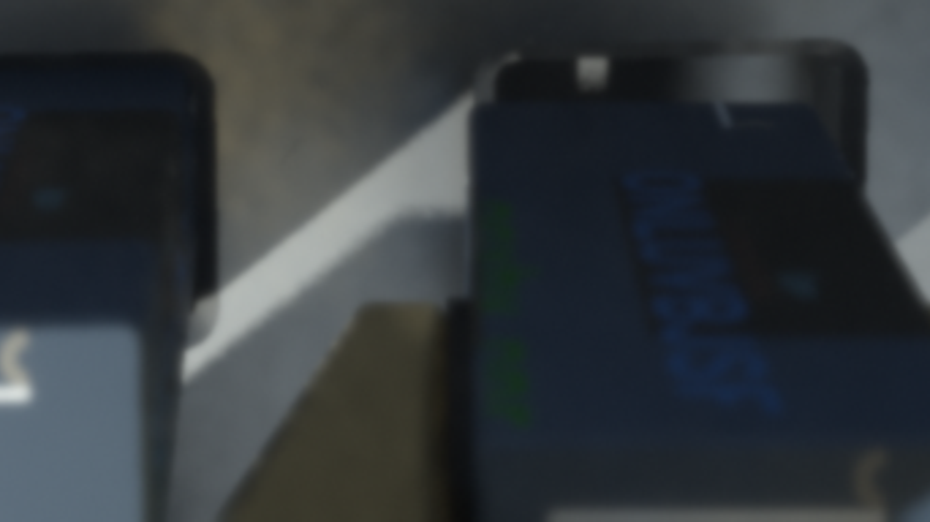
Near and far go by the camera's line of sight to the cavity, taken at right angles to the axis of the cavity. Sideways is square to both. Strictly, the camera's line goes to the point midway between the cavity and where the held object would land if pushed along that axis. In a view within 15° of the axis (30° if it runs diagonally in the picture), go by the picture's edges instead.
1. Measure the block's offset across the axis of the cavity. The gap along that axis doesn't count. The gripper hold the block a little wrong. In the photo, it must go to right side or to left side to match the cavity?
Right side
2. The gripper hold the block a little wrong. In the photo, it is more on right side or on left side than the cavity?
Left side
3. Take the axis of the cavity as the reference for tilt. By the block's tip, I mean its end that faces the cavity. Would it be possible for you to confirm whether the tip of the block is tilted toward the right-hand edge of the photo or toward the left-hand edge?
It is tilted toward the right-hand edge.
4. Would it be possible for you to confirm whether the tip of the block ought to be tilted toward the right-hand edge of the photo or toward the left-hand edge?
It ought to be tilted toward the left-hand edge.
